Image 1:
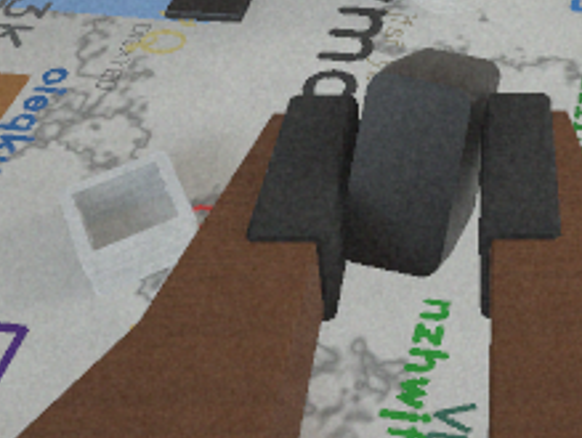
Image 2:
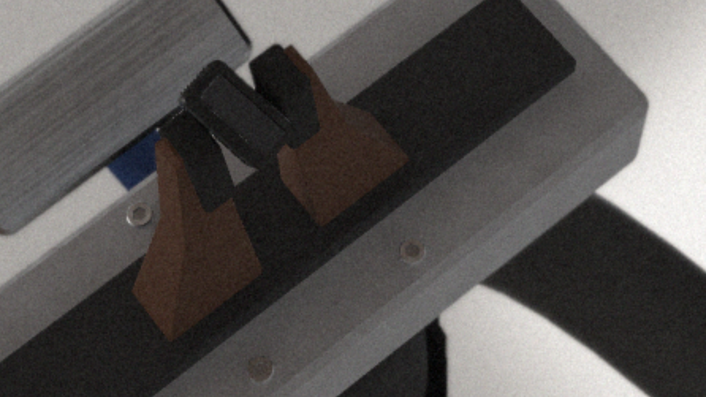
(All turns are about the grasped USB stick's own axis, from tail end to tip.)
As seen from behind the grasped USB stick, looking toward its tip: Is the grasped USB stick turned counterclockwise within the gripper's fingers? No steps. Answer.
No
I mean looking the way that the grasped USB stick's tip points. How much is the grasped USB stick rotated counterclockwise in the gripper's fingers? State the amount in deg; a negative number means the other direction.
-12
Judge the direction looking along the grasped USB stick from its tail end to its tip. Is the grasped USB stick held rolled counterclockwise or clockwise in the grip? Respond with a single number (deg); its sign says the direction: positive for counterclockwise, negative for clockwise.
-12
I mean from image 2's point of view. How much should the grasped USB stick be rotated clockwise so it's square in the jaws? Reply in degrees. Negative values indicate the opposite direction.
12
